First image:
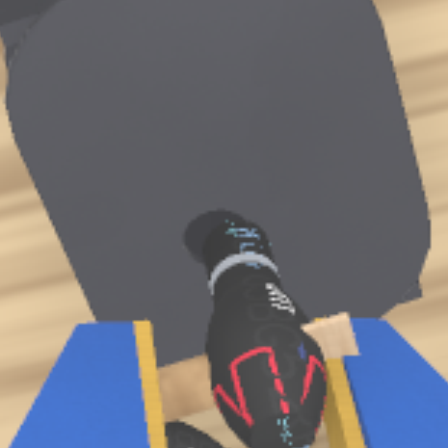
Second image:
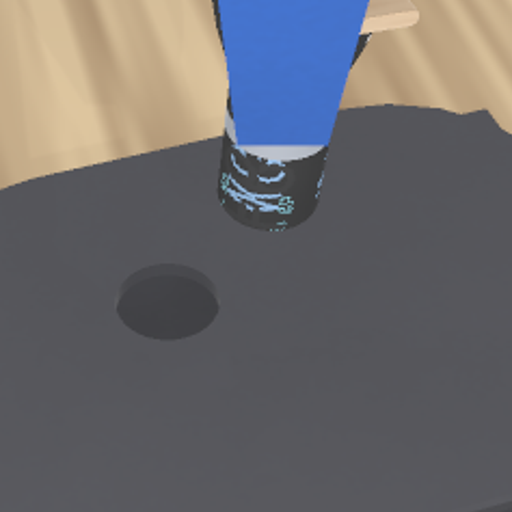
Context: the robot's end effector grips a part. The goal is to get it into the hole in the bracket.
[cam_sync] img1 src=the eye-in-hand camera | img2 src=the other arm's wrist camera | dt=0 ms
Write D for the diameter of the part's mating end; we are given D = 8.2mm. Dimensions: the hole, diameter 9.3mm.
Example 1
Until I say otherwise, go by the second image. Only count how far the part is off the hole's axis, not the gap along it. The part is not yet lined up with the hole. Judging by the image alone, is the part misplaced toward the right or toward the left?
Toward the right

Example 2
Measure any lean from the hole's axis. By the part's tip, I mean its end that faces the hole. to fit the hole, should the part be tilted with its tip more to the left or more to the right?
right
